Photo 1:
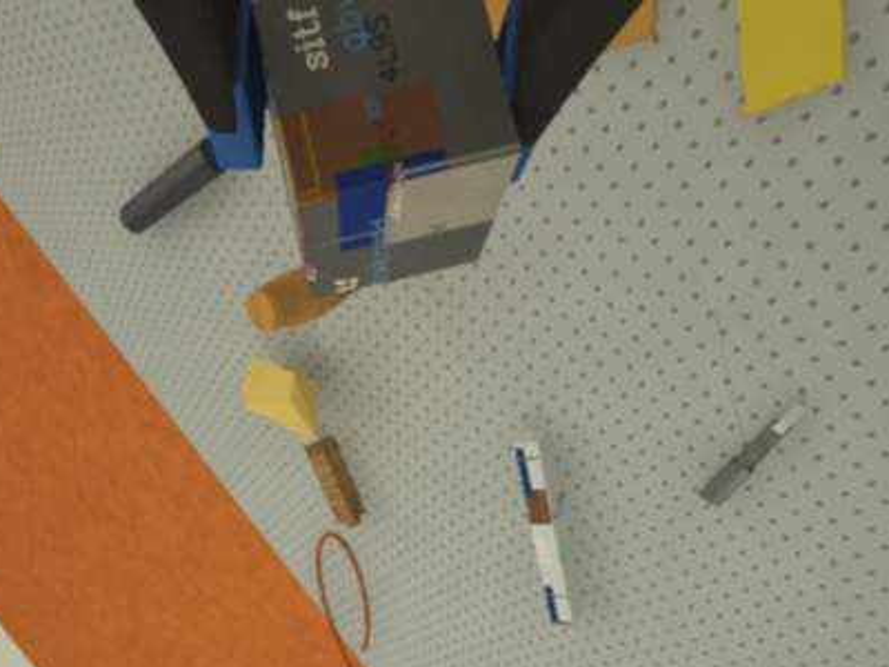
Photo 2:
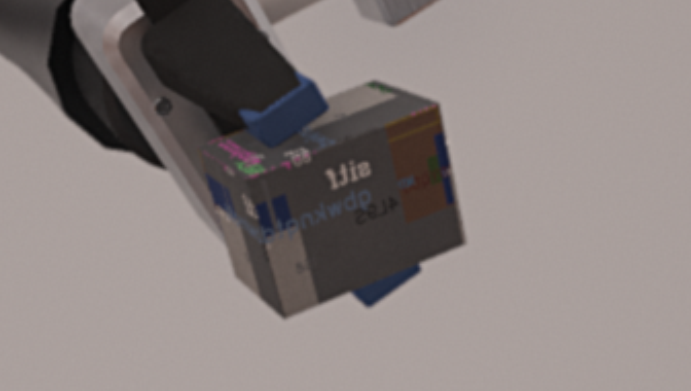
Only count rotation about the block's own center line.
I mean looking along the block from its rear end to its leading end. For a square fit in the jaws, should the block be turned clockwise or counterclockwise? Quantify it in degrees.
clockwise, 16.0°
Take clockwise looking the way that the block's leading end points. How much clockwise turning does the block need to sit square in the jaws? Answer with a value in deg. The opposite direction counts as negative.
16.0
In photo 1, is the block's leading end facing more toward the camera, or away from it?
away
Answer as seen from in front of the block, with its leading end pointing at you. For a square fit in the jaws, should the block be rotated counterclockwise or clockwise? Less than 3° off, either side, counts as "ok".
counterclockwise
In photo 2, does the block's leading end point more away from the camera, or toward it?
toward
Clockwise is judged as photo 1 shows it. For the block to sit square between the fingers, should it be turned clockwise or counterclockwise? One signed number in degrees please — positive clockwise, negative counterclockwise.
16.0
